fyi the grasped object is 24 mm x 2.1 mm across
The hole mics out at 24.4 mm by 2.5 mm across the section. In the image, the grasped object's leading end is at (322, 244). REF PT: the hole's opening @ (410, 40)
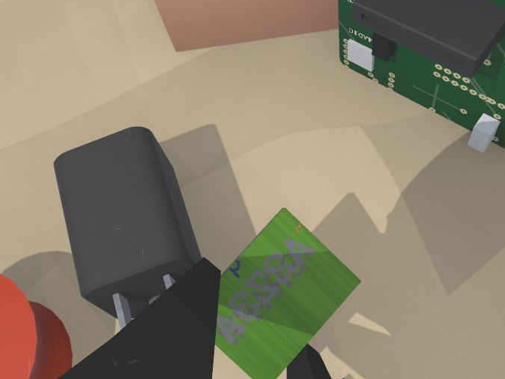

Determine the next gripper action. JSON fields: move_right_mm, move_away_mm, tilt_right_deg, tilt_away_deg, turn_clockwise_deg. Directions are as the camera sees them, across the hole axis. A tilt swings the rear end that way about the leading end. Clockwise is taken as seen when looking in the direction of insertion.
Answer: {"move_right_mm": -11.4, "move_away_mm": -19.2, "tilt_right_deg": 5, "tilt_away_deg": -5, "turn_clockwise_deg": -29}
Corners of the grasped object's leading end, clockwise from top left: (282, 207), (285, 207), (361, 281), (358, 279)
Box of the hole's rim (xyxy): [360, 13, 464, 69]
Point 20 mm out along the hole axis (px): (356, 109)
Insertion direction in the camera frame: [0.62, -0.75, 0.23]
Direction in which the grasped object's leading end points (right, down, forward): [0.68, -0.72, 0.12]
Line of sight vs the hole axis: 57°
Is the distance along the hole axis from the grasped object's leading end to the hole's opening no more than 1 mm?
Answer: No
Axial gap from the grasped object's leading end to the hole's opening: 42.1 mm
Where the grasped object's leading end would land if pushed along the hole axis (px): (424, 106)
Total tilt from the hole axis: 7°
